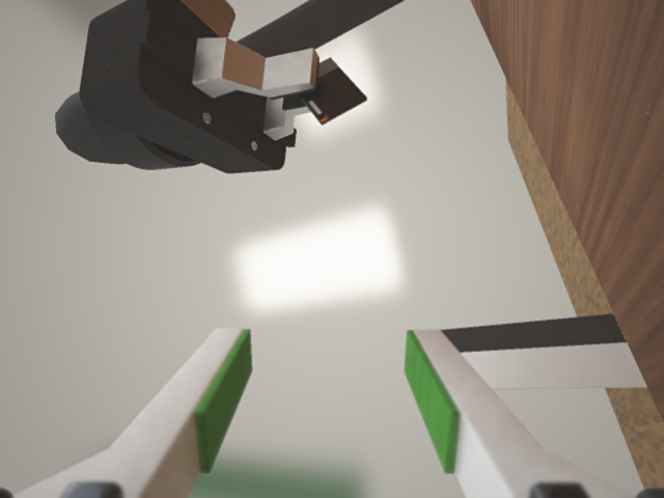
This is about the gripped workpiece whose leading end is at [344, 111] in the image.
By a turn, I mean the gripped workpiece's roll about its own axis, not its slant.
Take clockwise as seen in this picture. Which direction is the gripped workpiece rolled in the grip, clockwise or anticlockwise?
clockwise
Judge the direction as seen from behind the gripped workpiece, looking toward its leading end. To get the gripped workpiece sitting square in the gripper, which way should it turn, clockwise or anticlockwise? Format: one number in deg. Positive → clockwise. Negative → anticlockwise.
25
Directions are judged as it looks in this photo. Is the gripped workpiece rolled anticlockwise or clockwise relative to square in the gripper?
clockwise
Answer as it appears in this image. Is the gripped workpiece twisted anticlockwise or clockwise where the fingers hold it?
clockwise
